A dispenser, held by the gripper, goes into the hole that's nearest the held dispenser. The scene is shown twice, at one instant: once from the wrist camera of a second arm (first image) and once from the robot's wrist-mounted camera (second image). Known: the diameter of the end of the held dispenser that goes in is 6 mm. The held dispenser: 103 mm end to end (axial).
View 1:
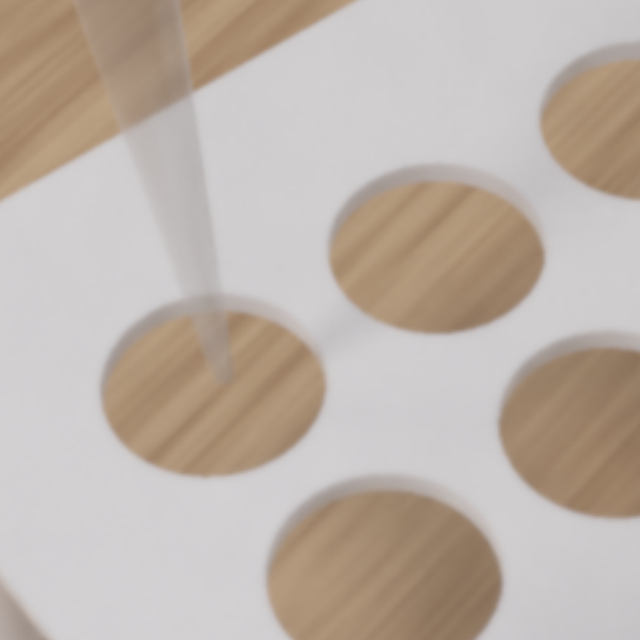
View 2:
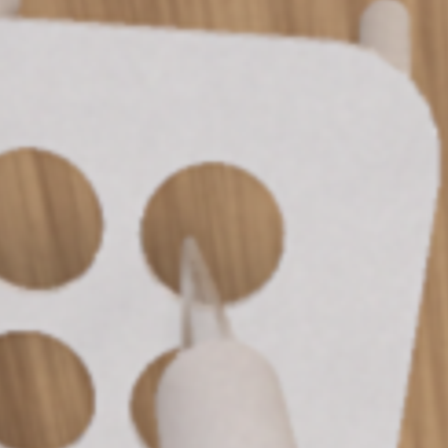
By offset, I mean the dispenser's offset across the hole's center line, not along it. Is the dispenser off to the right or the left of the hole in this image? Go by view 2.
The left
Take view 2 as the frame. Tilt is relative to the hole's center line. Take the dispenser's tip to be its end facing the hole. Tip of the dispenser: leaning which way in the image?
Left
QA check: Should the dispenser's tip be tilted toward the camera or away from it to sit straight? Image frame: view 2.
The tip should be tilted 2° toward the camera.
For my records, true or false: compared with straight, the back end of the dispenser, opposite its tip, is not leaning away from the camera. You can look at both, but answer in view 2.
True
